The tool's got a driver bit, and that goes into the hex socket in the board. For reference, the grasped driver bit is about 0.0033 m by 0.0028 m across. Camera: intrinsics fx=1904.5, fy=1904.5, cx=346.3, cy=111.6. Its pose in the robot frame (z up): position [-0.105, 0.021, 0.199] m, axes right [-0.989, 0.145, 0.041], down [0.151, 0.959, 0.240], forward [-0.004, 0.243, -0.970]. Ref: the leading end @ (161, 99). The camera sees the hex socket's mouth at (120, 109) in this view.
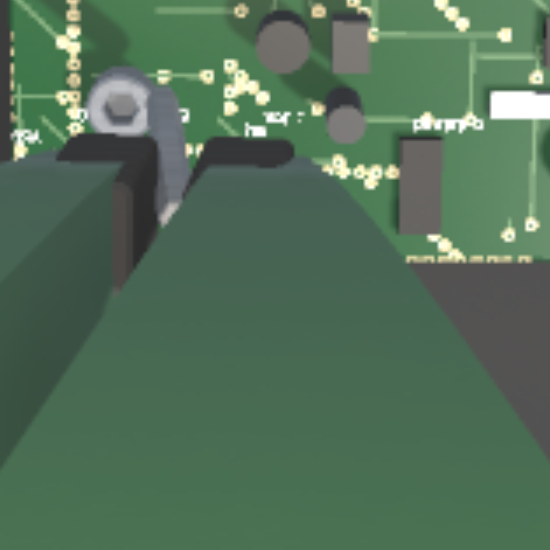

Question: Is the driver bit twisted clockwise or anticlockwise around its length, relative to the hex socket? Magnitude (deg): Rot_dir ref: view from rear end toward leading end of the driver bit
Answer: 0°
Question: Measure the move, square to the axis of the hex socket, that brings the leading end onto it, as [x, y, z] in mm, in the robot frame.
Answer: [4.8, 1.3, 0.0]
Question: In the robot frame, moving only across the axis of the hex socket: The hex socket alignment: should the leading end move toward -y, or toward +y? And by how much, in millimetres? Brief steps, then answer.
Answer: Move to the right ≈ -4.5 mm, along [-0.99, 0.15, 0.00]
Move toward the bottom of the picture ≈ 2.0 mm, along [0.15, 0.99, 0.00]
y: -4.5 × 0.15 + 2.0 × 0.99 = 1.3 mm
Answer: +y, 1.3 mm
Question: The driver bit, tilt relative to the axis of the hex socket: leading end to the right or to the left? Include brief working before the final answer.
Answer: Leading end at (161, 99)
30 mm back along its center line: (173, 186)
If it were straight, that would be at (142, 182)
The difference has a component of 30.6 px to the right
At about 11.88 px/mm, that's 30.6 / 11.88 = 2.6 mm
Its rear end leans asin(2.6 / 30) = 5° that way, so its leading end points to the left
Answer: Left
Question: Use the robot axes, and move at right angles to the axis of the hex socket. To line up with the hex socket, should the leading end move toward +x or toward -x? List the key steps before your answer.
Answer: Move to the right ≈ -4.5 mm, along [-0.99, 0.15, 0.00]
Move toward the bottom of the picture ≈ 2.0 mm, along [0.15, 0.99, 0.00]
x: -4.5 × -0.99 + 2.0 × 0.15 = 4.8 mm
Answer: +x
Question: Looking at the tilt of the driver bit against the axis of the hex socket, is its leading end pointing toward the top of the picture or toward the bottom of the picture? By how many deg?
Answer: Up, 1°
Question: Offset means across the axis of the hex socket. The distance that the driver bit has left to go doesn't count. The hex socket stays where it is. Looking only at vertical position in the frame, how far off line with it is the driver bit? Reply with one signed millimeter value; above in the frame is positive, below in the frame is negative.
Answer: +2.0 mm
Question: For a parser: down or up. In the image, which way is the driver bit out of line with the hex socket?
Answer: up
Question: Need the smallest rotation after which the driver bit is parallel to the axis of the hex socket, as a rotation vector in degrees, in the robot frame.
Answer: [1, 5, 0]
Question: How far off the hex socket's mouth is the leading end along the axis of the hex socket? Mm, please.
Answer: Can't tell exactly when looking along the axis: about 0 to 13 mm. A side view would settle it.
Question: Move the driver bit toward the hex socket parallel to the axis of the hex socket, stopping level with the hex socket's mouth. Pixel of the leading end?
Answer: (164, 90)
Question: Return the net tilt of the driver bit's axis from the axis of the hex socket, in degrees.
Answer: 5°
